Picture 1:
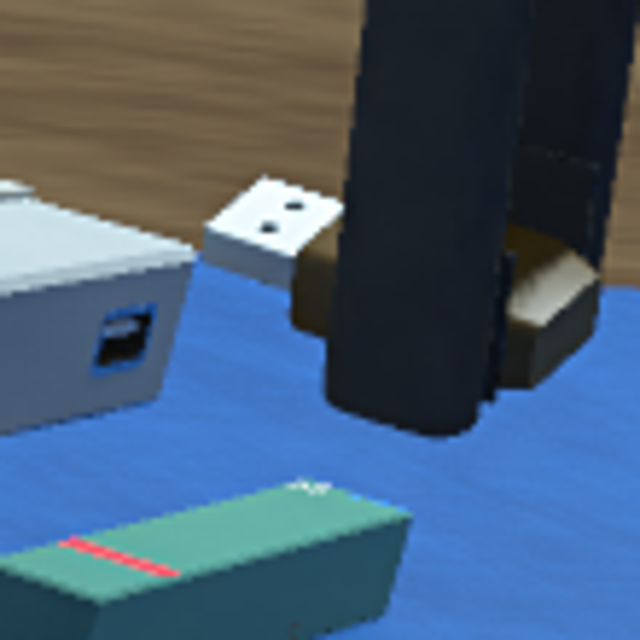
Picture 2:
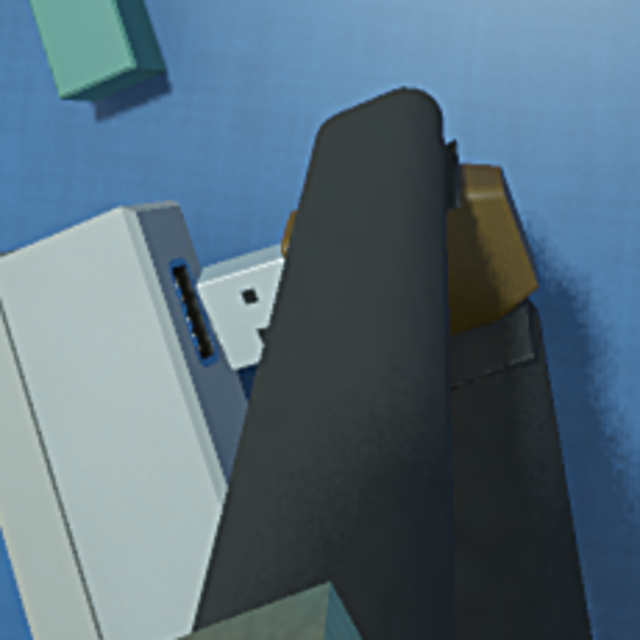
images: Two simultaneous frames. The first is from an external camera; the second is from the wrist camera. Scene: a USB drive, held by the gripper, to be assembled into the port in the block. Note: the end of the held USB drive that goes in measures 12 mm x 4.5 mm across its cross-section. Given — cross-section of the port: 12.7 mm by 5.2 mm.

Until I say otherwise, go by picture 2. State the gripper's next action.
Tilt the USB drive's back end 5° up in the image, pivoting on its tip. Twist it 24° clockwise, as seen from its back end. Move the USB drive 2.0 mm up in the image and 15.6 mm farther from the camera. Then slide it straight in.
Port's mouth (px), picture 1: (123, 339)
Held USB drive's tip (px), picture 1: (232, 219)
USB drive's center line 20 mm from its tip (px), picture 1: (402, 277)
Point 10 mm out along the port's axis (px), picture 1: (209, 364)
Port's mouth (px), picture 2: (193, 311)
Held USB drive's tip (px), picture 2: (217, 318)
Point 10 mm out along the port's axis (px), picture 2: (258, 284)
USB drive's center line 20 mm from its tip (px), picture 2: (371, 271)
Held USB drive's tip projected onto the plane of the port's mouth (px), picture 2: (151, 345)
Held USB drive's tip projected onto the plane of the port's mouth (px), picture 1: (153, 197)
